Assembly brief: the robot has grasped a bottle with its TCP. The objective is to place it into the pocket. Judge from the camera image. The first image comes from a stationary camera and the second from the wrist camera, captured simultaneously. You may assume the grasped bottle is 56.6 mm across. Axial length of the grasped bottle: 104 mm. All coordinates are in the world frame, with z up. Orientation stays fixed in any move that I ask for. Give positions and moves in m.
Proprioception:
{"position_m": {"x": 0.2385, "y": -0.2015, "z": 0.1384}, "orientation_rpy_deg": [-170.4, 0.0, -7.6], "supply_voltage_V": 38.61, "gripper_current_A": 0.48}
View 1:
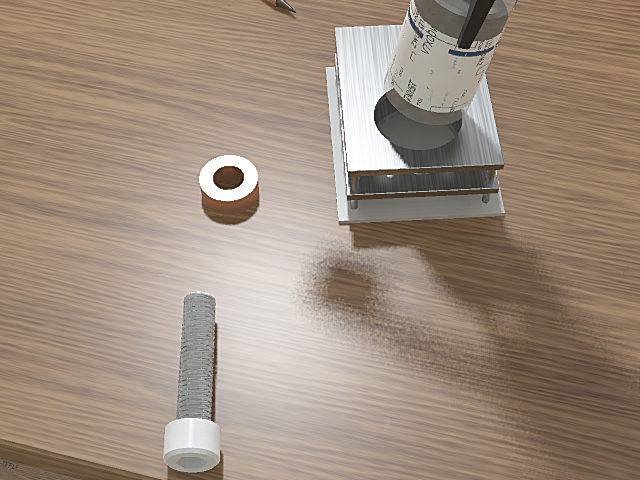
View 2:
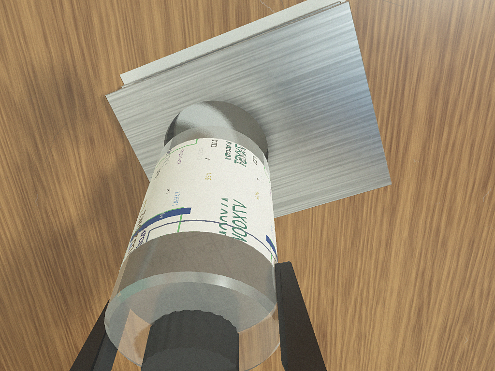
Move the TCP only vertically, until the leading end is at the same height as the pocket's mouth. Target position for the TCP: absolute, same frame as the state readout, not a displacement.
{"x": 0.2385, "y": -0.2015, "z": 0.1177}
